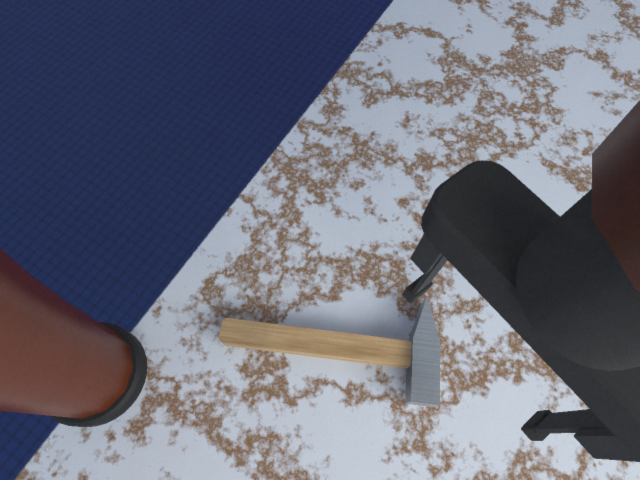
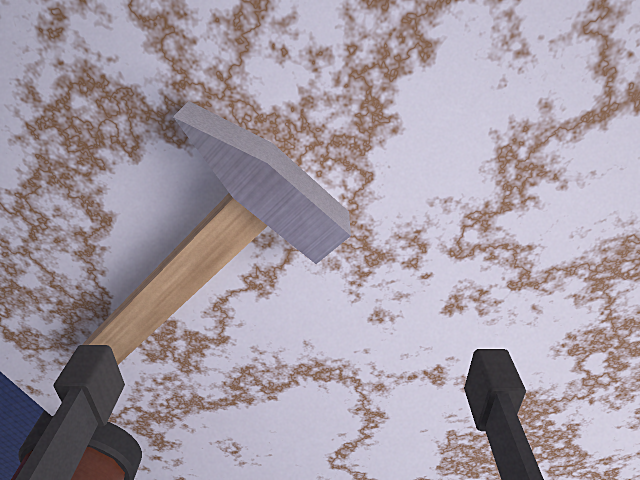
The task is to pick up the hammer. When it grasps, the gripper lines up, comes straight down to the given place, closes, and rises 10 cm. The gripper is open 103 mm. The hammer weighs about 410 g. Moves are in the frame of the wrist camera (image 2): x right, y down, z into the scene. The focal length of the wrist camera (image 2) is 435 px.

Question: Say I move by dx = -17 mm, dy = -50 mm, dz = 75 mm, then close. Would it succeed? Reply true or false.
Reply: false

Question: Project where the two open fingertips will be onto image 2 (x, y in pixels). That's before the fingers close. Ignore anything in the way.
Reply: (157, 211) and (377, 213)

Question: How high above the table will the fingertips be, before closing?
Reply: 31 mm
